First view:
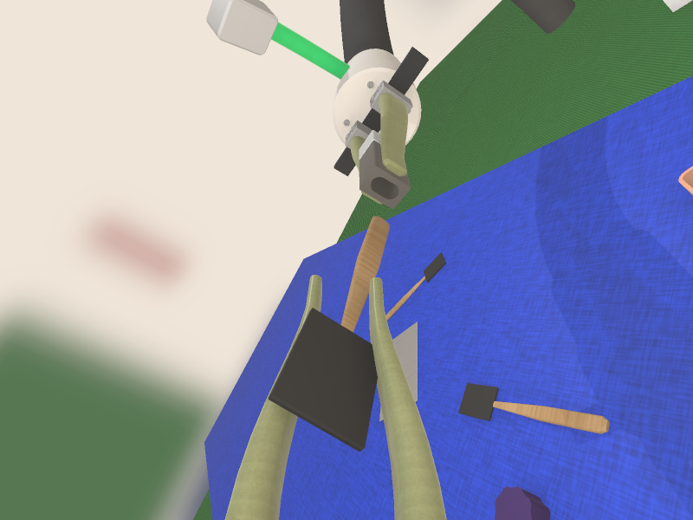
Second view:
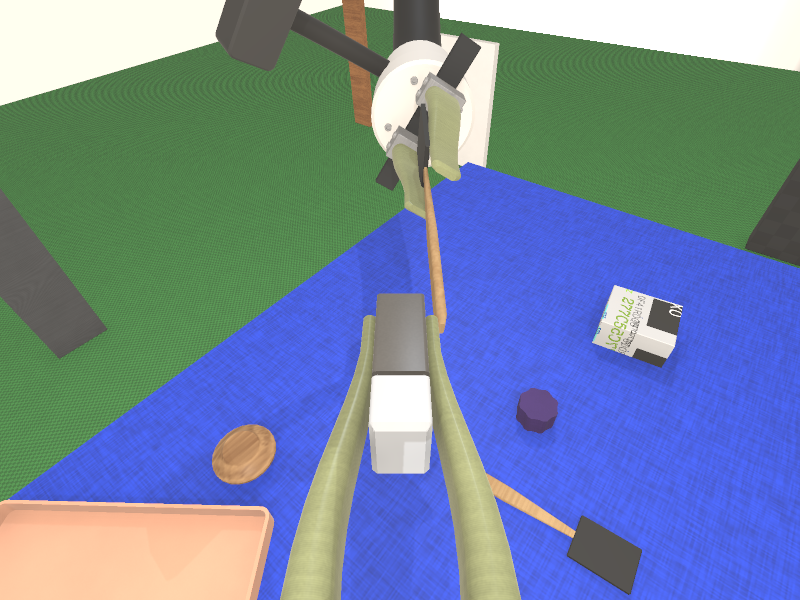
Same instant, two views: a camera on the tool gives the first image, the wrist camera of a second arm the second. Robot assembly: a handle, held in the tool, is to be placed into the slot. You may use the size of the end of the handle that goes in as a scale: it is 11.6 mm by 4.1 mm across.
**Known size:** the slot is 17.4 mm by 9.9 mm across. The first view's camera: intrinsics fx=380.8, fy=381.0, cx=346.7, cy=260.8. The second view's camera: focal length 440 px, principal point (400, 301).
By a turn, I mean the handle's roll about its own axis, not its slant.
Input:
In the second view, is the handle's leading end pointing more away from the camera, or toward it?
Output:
Toward
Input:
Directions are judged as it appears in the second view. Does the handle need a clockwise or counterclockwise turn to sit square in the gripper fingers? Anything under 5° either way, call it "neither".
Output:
Clockwise
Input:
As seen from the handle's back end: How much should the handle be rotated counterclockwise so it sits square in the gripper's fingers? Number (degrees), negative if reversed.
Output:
29
